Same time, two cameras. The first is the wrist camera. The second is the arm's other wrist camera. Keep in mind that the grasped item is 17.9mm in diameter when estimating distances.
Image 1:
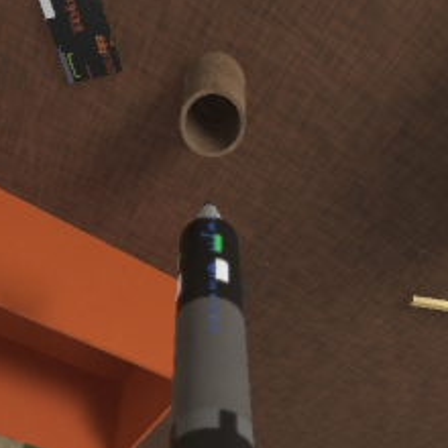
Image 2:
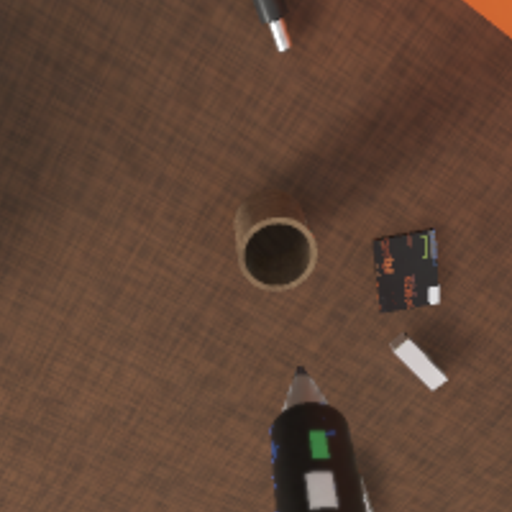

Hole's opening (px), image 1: [212, 124]
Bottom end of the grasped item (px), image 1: [208, 203]
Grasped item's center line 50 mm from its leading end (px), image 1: [209, 293]
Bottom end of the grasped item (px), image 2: [300, 368]
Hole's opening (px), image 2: [277, 255]
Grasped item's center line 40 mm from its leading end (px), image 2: [316, 479]
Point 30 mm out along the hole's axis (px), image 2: [287, 291]
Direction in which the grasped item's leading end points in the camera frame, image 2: [0.00, -0.50, 0.86]
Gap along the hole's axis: 6.5 cm
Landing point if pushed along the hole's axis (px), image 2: [276, 271]
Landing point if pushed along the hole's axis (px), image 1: [213, 108]

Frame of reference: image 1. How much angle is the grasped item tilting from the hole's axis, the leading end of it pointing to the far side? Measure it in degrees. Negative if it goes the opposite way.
5

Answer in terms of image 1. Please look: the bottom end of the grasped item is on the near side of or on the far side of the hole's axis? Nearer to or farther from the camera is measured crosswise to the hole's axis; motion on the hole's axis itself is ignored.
Near side

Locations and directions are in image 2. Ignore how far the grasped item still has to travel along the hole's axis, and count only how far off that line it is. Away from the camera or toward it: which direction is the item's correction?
Toward the camera.
